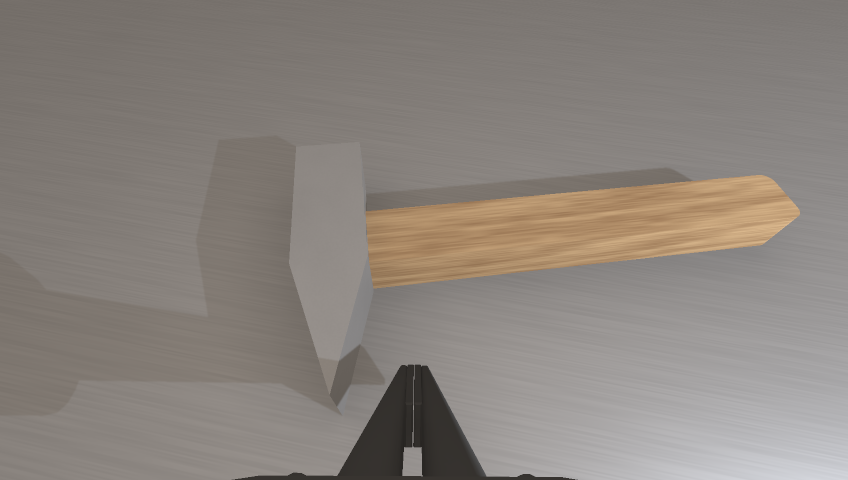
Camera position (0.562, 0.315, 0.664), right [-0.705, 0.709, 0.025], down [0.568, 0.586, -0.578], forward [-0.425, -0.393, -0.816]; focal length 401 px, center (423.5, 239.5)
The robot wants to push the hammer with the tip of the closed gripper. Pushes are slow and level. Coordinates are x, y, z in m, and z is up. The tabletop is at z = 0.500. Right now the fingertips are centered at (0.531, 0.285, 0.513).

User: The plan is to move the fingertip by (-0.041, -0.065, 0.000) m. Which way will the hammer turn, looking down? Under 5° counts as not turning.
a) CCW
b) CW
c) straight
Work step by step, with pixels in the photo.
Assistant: The push goes from (413, 381) to (380, 220).
In the photo, it goes mostly up.
The center of mass is at (360, 240).
The push's line passes right of the center of mass.
Pushing up, right of the center of mass, turns it counterclockwise.
Answer: a
